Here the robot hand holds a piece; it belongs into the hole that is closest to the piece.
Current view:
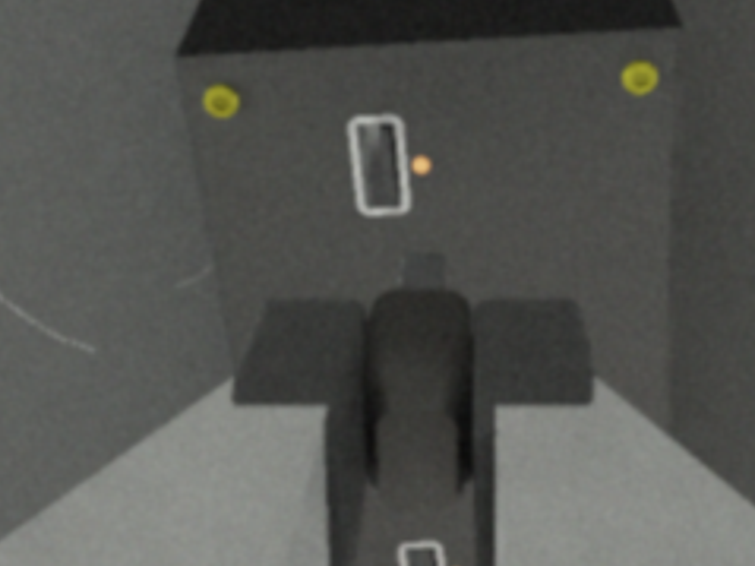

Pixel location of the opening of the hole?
(379, 166)
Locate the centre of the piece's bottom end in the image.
(424, 302)
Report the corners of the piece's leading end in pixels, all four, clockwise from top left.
(402, 251), (444, 251), (445, 350), (404, 350)
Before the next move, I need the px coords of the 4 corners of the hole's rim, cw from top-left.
(354, 123), (395, 121), (404, 207), (364, 209)
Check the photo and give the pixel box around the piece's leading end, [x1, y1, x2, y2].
[402, 251, 445, 350]
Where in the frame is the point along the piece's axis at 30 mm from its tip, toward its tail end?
(417, 455)
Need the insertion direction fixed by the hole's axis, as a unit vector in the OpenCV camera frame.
[0.00, -0.54, 0.84]
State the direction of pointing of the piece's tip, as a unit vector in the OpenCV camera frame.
[-0.01, -0.43, 0.90]
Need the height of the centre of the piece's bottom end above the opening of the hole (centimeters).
3.4 cm
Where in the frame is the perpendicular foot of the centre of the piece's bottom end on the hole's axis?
(364, 311)
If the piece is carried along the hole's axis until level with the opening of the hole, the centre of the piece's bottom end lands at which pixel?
(429, 158)
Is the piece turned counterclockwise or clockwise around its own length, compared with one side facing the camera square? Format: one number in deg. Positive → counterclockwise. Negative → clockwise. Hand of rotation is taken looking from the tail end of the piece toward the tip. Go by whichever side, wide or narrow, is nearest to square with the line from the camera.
3
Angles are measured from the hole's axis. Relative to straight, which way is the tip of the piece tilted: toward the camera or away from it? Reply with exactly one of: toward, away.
away
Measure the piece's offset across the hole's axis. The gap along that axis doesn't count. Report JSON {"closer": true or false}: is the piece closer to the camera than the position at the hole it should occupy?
{"closer": true}
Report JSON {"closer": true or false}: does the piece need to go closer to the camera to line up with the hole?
{"closer": false}
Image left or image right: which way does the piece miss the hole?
Image right
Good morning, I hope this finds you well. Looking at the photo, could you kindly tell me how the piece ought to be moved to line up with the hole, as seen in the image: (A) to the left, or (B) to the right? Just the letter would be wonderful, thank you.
A
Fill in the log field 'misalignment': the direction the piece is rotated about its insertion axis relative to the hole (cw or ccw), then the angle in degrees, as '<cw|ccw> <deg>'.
cw 3
